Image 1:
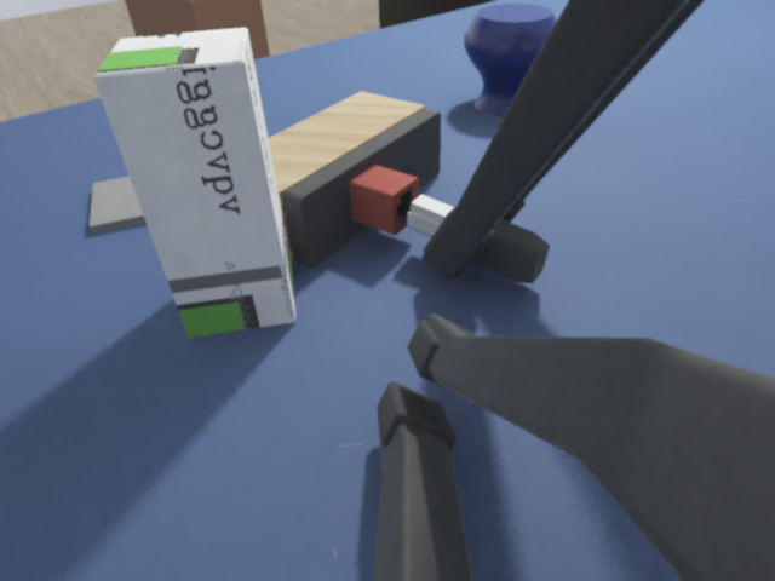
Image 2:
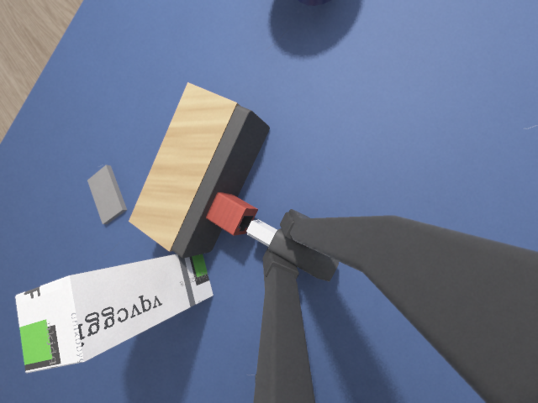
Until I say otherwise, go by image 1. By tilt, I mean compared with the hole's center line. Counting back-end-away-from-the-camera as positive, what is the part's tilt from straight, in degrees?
3.4 degrees

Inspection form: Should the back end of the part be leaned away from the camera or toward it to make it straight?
The back end should be leaned 3.4° toward the camera.

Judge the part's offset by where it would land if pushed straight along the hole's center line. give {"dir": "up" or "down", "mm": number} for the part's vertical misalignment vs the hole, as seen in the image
{"dir": "down", "mm": 1}

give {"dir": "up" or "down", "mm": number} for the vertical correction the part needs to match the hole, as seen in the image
{"dir": "up", "mm": 1}

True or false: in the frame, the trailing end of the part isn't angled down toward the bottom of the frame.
False

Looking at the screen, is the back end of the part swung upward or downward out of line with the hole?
downward

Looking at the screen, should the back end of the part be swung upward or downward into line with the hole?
upward
